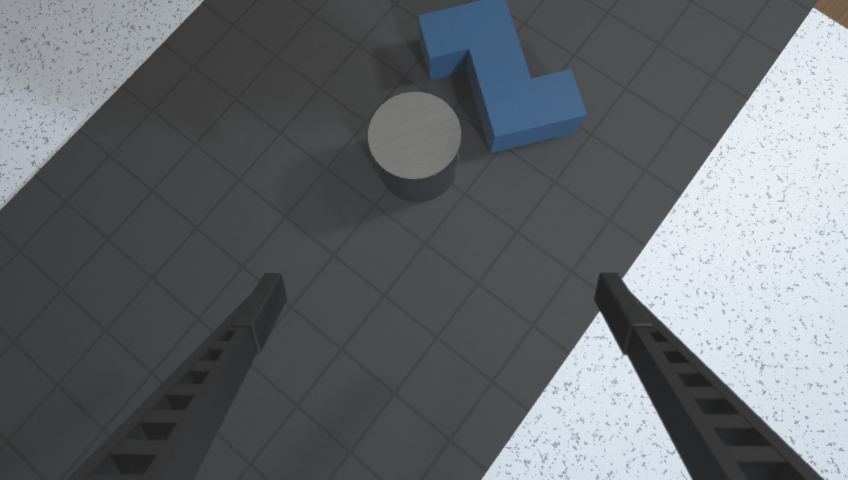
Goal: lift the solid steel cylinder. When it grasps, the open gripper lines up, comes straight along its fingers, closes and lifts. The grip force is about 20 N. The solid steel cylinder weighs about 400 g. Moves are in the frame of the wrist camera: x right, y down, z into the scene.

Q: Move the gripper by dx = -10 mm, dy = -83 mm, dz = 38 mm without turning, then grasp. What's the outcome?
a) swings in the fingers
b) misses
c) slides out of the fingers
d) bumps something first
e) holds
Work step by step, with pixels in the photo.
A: Open fingertips: [290, 90] and [537, 85]
Their height above the table: 44 mm
Way in: clear.
Between the pads: nothing. They close 6 mm short of it.
Answer: b
